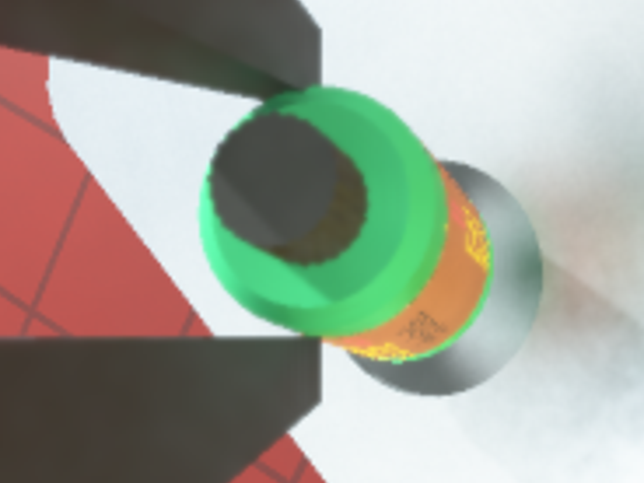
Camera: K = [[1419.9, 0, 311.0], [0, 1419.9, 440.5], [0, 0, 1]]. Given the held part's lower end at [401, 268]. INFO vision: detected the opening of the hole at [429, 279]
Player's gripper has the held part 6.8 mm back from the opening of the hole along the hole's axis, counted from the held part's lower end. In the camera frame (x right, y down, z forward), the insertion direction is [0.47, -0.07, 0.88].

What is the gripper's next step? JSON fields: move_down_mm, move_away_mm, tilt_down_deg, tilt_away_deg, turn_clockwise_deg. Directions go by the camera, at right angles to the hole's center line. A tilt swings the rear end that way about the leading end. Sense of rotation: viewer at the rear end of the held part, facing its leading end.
{"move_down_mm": 1.0, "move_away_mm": -0.9, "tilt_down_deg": 7, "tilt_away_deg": 12, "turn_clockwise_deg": 0}
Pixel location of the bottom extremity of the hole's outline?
[417, 396]
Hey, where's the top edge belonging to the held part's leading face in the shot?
[410, 190]
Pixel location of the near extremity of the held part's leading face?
[478, 277]
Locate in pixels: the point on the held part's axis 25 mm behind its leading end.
[354, 236]
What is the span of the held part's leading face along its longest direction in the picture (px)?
157 px
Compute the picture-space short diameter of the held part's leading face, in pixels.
150 px
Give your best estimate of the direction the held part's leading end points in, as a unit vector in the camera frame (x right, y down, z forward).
[0.26, 0.02, 0.97]
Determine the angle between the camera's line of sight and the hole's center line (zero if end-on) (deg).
23°
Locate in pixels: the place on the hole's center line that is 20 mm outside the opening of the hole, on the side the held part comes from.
[360, 273]
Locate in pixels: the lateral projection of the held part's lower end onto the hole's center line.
[407, 277]
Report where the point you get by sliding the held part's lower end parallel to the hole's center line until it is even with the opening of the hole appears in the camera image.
[423, 270]
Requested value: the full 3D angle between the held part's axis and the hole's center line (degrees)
14°
